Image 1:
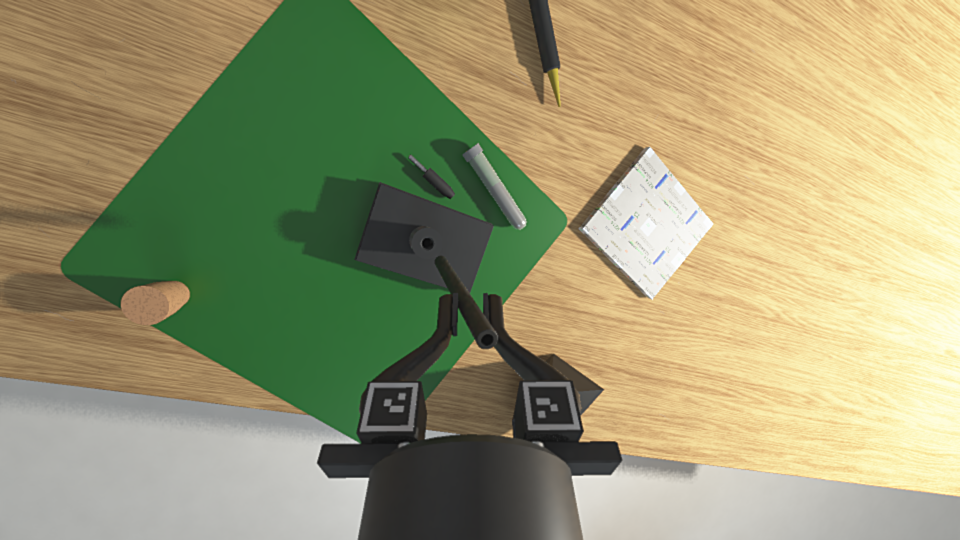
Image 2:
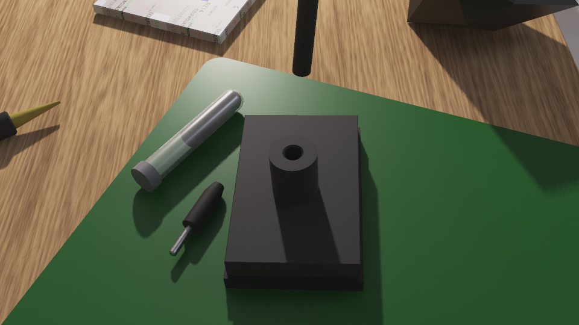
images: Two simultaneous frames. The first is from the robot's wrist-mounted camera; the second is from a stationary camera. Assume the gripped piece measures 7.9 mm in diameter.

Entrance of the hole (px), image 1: [427, 243]
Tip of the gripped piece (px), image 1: [440, 261]
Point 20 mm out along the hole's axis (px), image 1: [430, 246]
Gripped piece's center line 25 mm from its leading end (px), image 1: [447, 273]
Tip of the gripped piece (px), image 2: [301, 71]
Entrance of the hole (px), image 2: [293, 152]
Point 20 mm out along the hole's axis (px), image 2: [290, 122]
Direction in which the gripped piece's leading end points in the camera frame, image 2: [-0.06, 0.69, 0.72]
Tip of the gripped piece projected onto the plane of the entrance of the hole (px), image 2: [305, 144]
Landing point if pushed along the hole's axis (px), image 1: [431, 252]
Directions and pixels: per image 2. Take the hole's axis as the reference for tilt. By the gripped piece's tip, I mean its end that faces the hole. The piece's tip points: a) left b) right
a
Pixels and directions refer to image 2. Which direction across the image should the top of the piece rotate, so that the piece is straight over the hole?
Left
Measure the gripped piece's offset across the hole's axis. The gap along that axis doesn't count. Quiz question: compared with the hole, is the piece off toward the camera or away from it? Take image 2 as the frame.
Away from it
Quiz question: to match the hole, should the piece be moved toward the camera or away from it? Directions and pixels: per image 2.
Toward it
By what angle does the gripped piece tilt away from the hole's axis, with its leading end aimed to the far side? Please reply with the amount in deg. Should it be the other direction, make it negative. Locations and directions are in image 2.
-2.1
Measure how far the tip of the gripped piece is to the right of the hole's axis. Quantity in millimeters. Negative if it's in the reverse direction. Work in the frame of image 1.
2.8
